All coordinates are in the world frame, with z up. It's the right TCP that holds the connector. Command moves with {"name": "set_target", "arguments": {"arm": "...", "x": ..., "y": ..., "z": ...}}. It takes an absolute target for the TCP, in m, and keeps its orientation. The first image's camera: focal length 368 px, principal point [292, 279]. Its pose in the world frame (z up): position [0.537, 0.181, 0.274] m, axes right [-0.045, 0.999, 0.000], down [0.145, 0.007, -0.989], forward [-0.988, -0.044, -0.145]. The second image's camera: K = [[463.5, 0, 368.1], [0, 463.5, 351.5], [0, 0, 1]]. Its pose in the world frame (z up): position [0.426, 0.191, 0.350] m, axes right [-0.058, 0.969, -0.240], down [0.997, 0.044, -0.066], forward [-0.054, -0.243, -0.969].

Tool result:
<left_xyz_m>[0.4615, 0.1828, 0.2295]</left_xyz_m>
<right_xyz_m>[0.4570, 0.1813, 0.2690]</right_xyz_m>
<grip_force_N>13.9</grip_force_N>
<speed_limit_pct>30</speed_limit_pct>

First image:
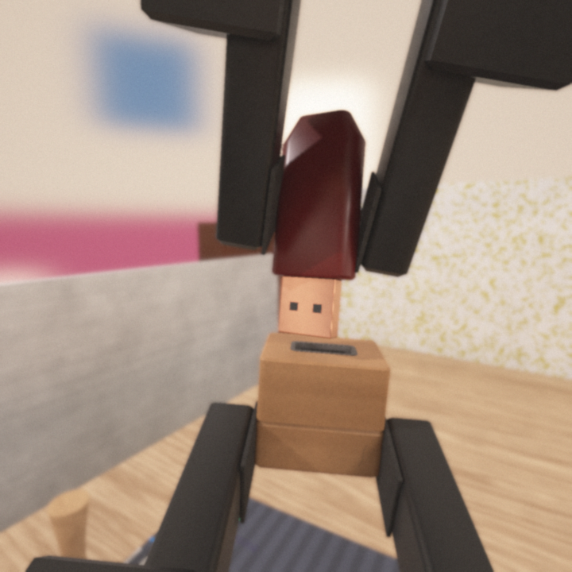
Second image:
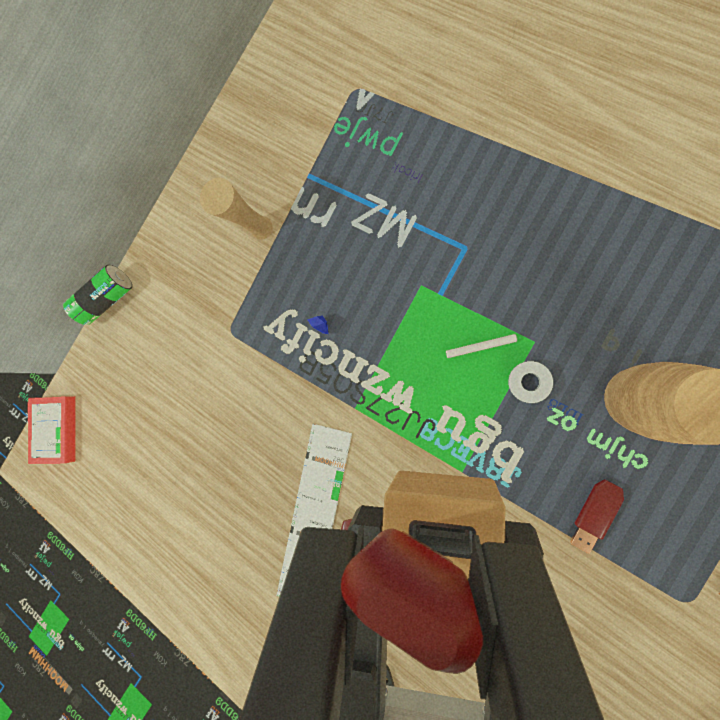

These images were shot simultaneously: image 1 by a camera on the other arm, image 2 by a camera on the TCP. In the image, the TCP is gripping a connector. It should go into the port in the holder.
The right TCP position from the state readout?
[0.4570, 0.1813, 0.2690]
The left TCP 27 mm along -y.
{"name": "set_target", "arguments": {"arm": "left", "x": 0.4615, "y": 0.1558, "z": 0.2295}}
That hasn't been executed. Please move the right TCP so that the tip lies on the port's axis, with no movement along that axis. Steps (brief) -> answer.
Now at [0.4570, 0.1813, 0.2690]
Move by [-0.0026, 0.0037, -0.0002]
x: 0.4570 - 0.0026 = 0.4544
y: 0.1813 + 0.0037 = 0.1850
z: 0.2690 - 0.0002 = 0.2688
So: {"name": "set_target", "arguments": {"arm": "right", "x": 0.4544, "y": 0.1850, "z": 0.2688}}
